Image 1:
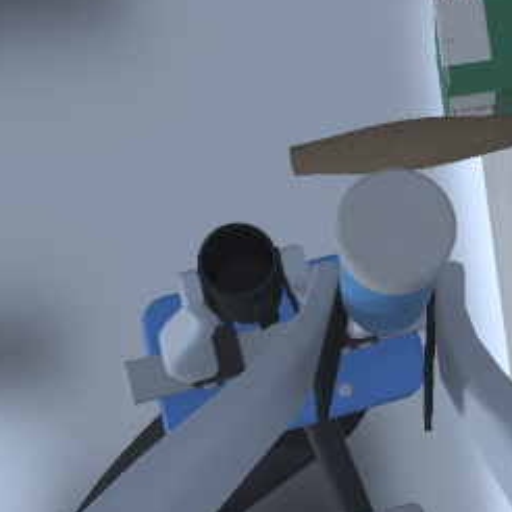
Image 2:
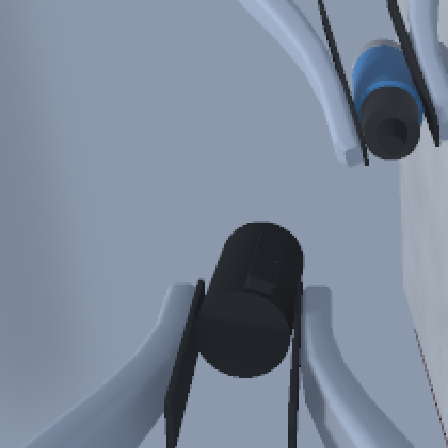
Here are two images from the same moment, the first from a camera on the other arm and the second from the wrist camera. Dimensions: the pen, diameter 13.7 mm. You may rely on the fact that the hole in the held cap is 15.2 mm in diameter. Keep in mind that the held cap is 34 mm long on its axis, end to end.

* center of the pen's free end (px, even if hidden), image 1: (381, 312)
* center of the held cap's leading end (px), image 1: (237, 259)
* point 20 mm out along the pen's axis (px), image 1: (378, 327)
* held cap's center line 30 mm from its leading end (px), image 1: (247, 287)
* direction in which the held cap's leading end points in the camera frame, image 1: [0.15, -0.21, -0.97]
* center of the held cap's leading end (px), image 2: (263, 259)
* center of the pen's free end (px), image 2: (394, 146)
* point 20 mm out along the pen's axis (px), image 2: (398, 177)
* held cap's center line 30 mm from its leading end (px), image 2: (245, 324)
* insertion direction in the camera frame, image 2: [0.03, -0.44, 0.90]
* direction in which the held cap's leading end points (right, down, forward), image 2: [0.06, -0.44, 0.90]
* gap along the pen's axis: 12 mm
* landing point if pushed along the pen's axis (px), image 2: (267, 237)
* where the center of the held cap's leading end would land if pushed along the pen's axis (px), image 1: (230, 247)
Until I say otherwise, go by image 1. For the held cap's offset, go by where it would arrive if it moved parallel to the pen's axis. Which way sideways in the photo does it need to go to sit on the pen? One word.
right
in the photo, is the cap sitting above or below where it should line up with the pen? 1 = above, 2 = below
1
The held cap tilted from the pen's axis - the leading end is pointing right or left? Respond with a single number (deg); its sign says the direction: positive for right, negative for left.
+2
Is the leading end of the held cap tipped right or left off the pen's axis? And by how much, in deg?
right, 2 deg
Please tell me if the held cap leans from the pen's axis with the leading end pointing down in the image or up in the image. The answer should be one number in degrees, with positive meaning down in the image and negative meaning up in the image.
-1
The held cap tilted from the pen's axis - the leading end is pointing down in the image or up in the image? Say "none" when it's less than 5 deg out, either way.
none
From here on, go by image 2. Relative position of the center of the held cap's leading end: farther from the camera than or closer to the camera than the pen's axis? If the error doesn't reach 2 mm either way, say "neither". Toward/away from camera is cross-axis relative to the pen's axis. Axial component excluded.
farther
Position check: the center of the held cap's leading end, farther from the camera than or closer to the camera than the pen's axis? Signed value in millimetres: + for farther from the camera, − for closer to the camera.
+21
